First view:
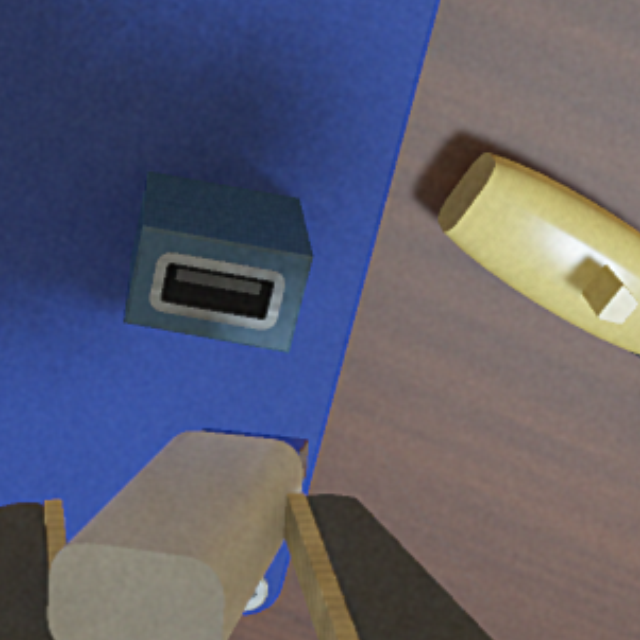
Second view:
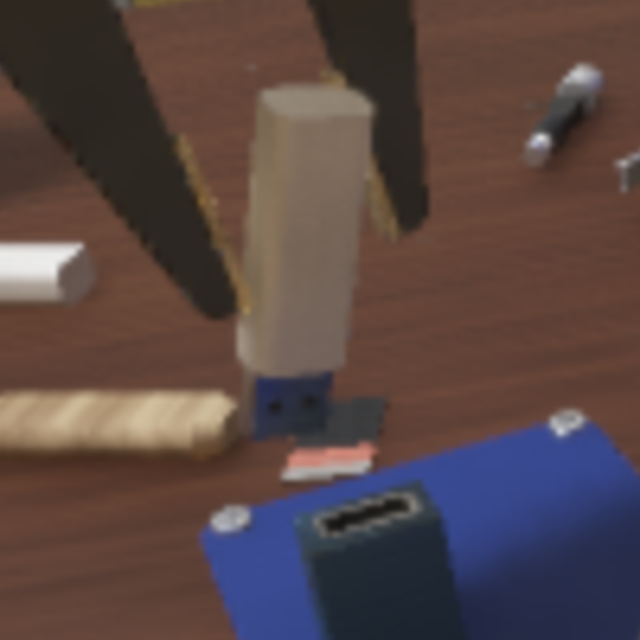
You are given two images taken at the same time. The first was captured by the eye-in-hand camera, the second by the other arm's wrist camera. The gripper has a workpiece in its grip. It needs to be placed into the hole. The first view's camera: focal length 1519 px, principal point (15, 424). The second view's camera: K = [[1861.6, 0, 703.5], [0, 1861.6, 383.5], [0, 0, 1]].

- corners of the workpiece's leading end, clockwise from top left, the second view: (238, 427), (315, 416), (327, 432), (249, 443)
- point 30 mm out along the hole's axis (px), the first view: (222, 394)
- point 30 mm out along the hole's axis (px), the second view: (327, 328)

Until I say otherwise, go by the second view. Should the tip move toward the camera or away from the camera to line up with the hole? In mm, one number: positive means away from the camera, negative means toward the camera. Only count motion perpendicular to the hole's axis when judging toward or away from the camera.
-14

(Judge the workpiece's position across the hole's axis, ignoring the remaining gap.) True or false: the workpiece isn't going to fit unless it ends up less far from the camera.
True
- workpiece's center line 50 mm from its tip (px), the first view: (140, 601)

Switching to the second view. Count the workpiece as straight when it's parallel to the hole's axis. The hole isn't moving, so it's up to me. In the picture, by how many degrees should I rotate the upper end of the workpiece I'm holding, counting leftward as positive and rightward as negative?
16°
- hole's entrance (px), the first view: (216, 291)
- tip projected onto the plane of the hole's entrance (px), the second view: (295, 484)
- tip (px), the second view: (282, 429)
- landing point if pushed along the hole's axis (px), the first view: (251, 418)
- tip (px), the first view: (254, 452)

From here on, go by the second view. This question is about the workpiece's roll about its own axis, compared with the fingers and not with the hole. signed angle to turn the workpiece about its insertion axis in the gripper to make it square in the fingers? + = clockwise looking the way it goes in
-3°

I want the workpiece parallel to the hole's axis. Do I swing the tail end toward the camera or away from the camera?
away

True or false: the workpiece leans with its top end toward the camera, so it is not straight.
True

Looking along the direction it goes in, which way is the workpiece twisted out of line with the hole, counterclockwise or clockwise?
It's twisted 10° counterclockwise out of line.
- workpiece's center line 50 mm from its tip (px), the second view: (315, 114)
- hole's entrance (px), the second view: (366, 514)
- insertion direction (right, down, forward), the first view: [0.10, -0.41, 0.91]
